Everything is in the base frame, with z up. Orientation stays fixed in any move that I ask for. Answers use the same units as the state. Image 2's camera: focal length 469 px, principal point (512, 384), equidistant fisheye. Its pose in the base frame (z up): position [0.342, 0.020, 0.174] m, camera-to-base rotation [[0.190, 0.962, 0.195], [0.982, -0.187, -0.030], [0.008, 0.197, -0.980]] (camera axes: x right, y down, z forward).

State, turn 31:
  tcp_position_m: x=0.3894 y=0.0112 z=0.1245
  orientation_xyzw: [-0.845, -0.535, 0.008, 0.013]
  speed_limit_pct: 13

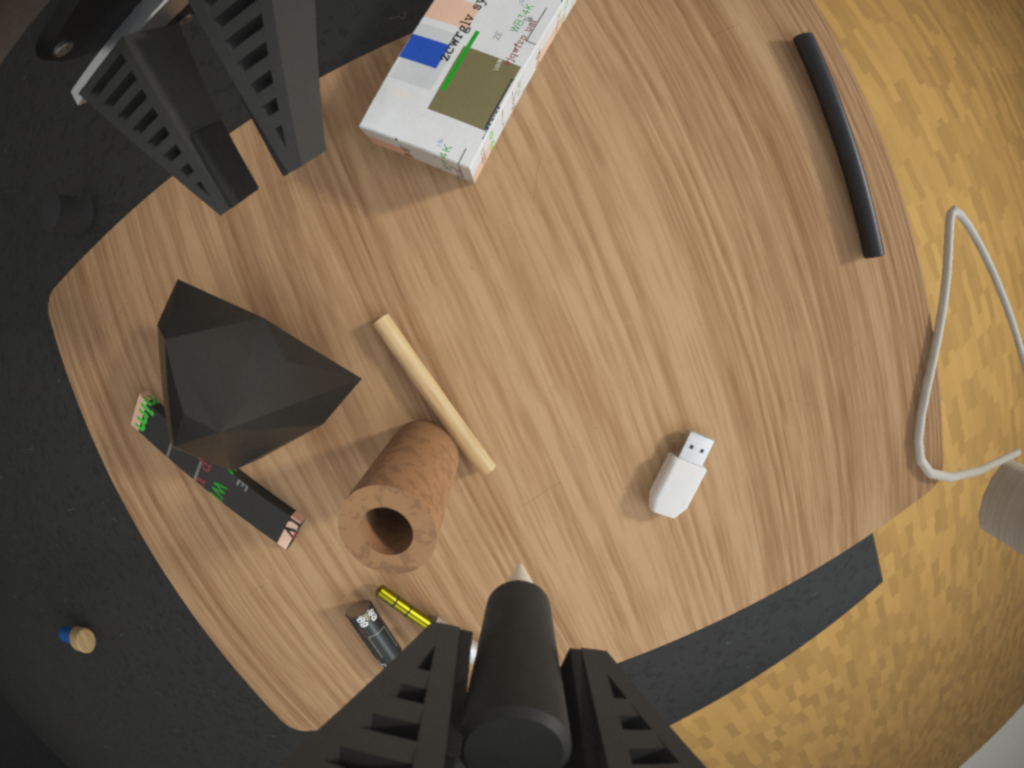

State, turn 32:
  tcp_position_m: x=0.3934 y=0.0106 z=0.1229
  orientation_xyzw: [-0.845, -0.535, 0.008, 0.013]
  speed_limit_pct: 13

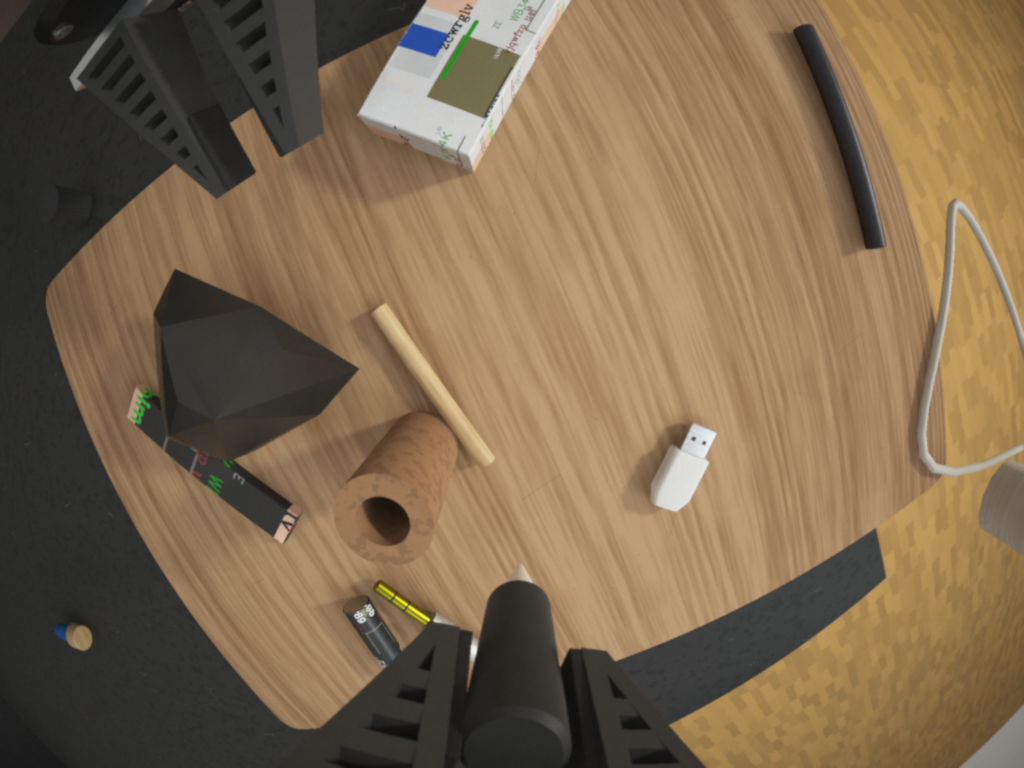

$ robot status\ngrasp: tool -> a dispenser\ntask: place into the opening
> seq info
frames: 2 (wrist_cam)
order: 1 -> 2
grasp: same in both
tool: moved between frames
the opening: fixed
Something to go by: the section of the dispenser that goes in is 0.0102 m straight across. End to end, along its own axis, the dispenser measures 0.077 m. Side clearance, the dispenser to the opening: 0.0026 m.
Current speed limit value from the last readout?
13%
